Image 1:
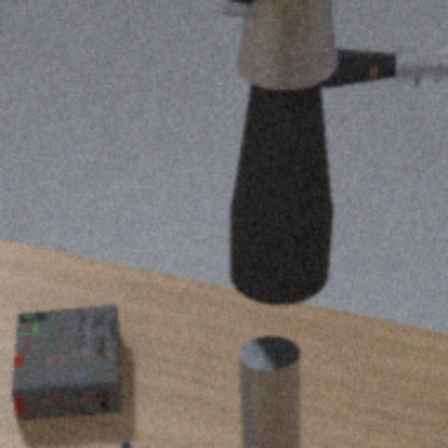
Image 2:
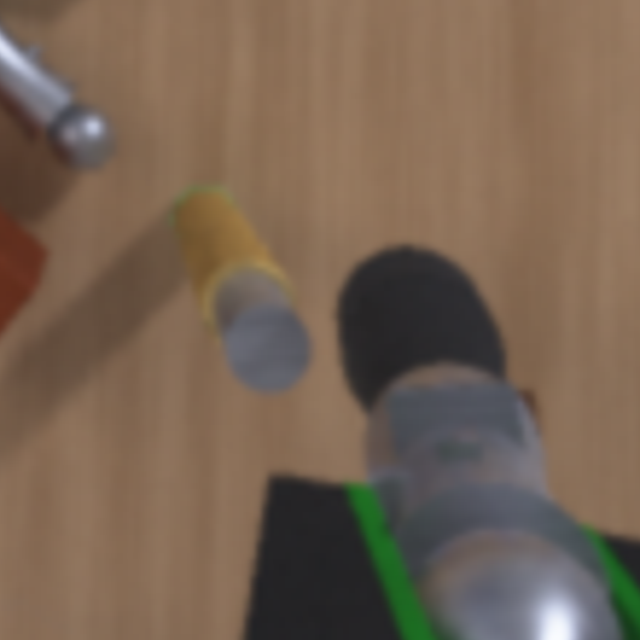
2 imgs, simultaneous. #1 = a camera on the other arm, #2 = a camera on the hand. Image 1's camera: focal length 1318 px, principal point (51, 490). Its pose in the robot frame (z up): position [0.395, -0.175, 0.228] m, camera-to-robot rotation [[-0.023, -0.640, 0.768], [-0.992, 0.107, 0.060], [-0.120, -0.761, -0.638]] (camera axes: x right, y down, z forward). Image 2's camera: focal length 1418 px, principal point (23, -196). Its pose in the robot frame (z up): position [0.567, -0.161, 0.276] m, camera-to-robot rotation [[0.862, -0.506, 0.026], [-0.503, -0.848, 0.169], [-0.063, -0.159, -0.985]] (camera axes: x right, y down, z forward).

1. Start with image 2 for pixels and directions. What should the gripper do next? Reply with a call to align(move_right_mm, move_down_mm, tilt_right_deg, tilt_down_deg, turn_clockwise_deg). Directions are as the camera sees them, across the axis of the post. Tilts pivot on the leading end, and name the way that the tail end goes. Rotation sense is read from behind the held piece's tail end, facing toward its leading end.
align(-14.7, 4.1, 7, -5, 0)
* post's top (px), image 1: (269, 353)
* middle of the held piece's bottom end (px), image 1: (279, 274)
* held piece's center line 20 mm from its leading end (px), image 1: (282, 169)
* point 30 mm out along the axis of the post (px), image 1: (265, 175)
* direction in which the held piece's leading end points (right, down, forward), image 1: [0.10, 0.66, 0.74]
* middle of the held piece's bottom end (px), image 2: (410, 319)
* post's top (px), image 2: (268, 348)
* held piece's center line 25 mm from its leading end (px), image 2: (435, 399)
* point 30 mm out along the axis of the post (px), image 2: (304, 421)
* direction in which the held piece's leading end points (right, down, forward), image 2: [0.18, 0.07, 0.98]
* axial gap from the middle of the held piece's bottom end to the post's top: 5 mm
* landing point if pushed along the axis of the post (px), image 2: (401, 311)
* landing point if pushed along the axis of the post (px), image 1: (279, 299)
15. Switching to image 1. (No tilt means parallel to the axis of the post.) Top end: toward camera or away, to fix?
away
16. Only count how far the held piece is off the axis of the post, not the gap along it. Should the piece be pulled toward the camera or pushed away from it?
pulled
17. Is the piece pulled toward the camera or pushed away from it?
pushed
